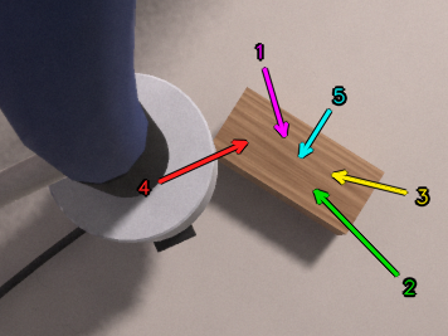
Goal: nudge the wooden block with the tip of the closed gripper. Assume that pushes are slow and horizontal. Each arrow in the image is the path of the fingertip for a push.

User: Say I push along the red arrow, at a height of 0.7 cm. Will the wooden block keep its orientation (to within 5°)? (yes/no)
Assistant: no
